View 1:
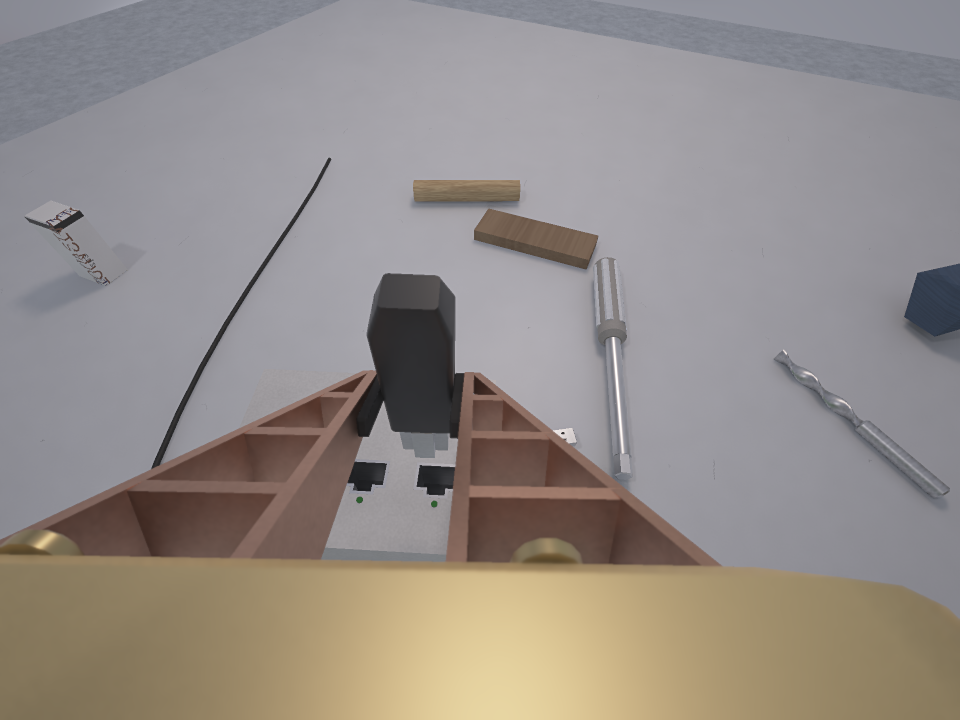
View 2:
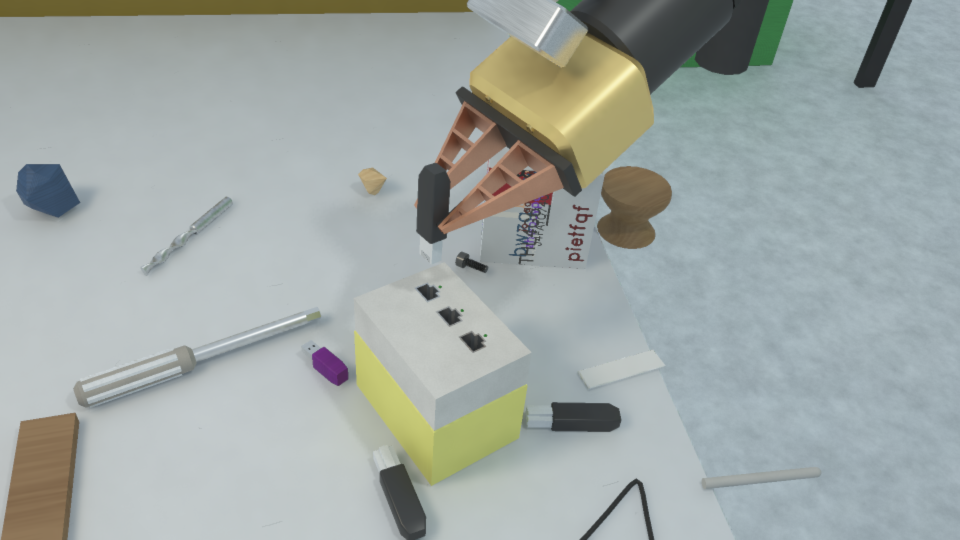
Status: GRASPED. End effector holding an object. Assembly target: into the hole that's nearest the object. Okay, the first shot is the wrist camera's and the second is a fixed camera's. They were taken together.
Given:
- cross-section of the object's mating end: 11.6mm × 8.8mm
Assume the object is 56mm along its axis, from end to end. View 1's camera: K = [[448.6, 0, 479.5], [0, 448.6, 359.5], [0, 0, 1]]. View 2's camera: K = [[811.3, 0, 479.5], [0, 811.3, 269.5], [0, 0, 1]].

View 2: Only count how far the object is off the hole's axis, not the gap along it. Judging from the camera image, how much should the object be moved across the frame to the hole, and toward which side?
1 mm toward the left
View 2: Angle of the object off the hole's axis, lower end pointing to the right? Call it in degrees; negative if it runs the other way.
-1
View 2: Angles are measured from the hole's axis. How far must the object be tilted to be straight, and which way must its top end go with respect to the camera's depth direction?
4 degrees, top end toward the camera
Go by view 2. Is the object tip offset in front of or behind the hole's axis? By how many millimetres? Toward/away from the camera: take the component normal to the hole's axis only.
1 mm in front
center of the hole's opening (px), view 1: (437, 477)
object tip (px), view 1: (426, 438)
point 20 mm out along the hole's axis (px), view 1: (432, 448)
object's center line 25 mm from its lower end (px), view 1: (421, 390)
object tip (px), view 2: (430, 257)
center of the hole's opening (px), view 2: (427, 292)
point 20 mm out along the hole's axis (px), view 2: (428, 265)
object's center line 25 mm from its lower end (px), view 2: (432, 219)
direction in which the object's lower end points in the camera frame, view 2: [-0.08, 0.79, 0.61]
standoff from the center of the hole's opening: 27 mm
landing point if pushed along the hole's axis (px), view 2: (429, 293)
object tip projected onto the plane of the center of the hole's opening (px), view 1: (434, 478)
